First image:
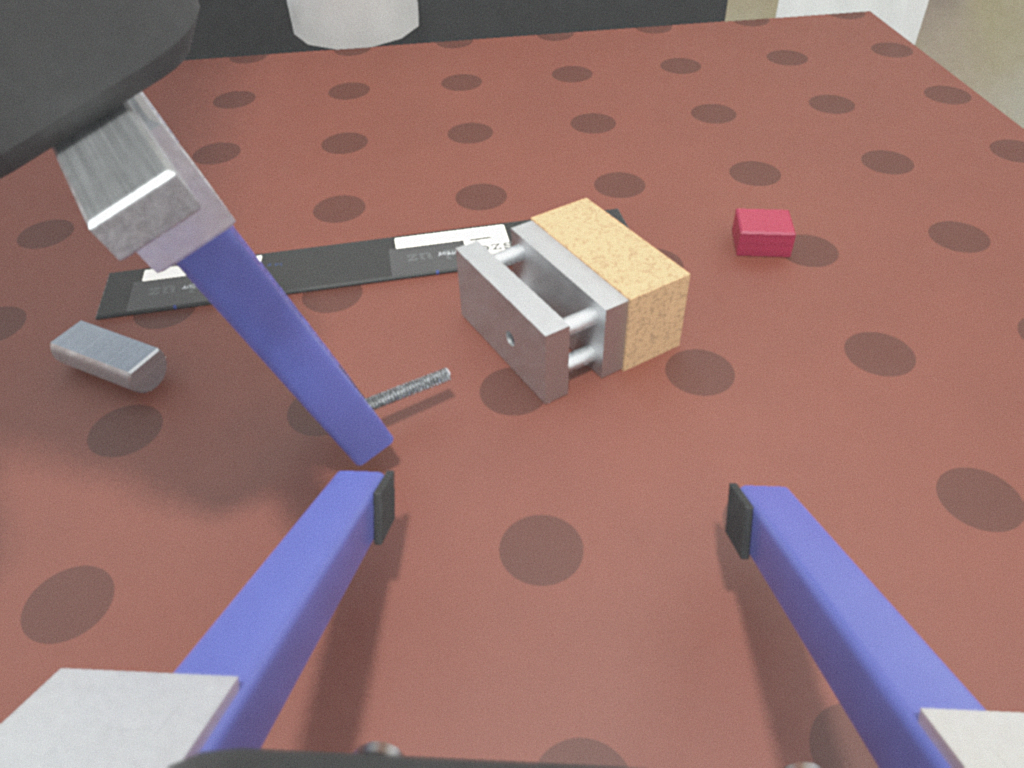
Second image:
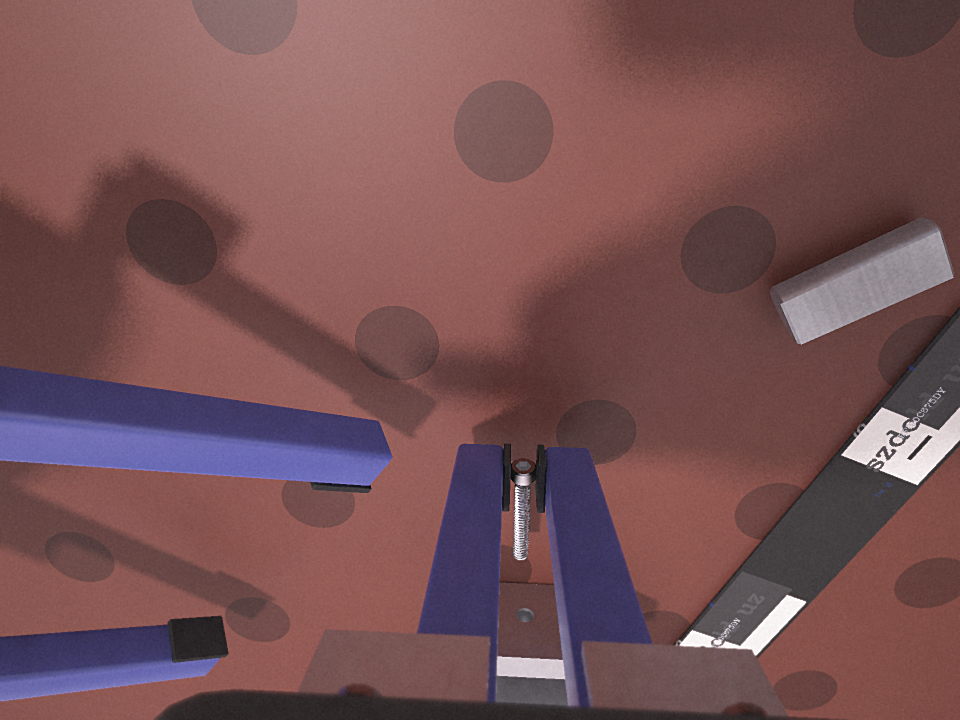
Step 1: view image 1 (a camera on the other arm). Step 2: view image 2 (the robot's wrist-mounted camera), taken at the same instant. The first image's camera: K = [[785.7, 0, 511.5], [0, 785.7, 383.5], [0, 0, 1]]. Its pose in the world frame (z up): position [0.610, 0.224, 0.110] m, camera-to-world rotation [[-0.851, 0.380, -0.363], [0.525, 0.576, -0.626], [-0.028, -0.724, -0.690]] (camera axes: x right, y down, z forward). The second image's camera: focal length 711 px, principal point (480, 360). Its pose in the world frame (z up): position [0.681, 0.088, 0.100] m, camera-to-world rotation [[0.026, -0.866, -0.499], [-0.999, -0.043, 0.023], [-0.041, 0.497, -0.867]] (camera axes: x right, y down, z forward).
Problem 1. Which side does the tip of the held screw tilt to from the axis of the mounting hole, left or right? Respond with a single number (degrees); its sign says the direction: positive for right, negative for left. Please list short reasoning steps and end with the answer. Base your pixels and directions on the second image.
Tip at (520, 554)
30 mm back along its center line: (523, 468)
If it were straight, that would be at (527, 462)
The difference has a component of 3.5 px left
At about 4.26 px/mm, that's 3.5 / 4.26 = 0.8 mm
Its back end leans asin(0.8 / 30) = 2° that way, so its tip points right
So: 2

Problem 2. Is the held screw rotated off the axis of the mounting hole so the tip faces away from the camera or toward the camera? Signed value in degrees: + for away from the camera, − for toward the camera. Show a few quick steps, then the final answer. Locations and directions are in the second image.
If it were straight, the held screw would be seen about 45° from end-on
It's seen about 41° from end-on
Its back end leans 45 - 41 = 4° toward the camera, so its tip points away from the camera
So: 4
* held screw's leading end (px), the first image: (447, 374)
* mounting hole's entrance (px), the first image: (510, 338)
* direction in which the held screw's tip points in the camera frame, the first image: [0.83, -0.34, 0.44]
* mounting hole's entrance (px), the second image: (525, 615)
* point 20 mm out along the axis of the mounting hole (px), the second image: (529, 561)
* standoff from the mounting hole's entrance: 21.4 mm
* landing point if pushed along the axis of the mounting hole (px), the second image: (516, 611)
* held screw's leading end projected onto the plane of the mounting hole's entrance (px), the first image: (514, 345)

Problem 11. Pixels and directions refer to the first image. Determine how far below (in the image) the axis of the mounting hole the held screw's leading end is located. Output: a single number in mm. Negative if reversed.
2.3

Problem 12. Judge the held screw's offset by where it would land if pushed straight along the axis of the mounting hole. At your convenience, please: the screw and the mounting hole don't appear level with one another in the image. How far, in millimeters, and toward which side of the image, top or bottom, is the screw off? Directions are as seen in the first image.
Toward the bottom, 2.3 mm
